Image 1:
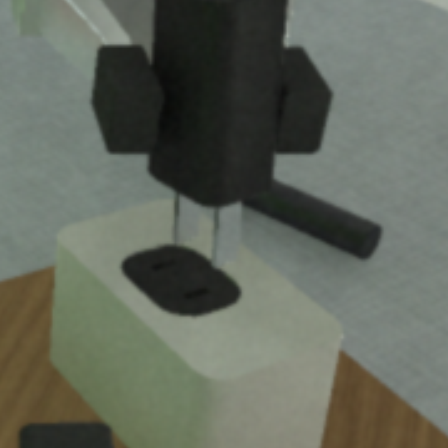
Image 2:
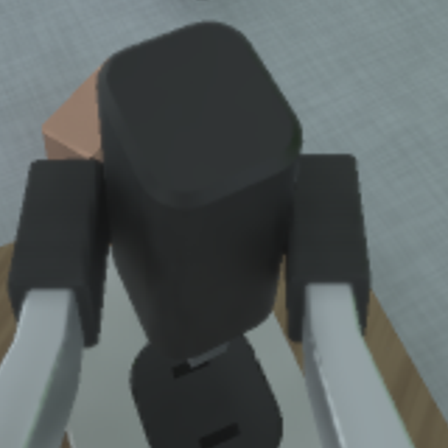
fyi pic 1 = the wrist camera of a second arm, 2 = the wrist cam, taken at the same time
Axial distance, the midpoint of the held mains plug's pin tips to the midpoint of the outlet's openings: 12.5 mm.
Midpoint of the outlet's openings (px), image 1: (180, 278)
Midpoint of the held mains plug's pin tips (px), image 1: (204, 251)
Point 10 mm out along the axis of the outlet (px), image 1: (184, 242)
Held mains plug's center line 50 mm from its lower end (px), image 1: (217, 38)
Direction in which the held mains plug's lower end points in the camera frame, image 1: [0.02, 0.91, 0.40]
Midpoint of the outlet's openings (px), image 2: (205, 400)
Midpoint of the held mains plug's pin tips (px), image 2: (190, 320)
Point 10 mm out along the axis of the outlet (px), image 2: (204, 373)
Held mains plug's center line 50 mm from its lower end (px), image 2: (196, 161)
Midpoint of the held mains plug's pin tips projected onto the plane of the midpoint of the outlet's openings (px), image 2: (192, 356)
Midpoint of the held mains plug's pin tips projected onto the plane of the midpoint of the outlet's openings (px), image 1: (198, 297)
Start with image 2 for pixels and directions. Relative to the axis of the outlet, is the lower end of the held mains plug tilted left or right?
Left
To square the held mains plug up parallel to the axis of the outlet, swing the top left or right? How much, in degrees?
Left, 2°
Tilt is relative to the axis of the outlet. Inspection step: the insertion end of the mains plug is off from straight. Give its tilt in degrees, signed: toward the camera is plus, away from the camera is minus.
-5°
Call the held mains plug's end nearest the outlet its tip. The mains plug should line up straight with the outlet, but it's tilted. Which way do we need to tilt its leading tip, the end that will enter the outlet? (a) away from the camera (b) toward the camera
b
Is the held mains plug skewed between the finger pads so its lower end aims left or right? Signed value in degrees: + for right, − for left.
-4
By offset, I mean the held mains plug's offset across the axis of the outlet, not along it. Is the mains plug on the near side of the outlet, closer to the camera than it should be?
No
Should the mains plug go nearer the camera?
Yes
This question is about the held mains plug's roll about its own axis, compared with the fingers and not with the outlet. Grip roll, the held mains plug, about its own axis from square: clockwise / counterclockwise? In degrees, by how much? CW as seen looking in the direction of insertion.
Counterclockwise, 26°
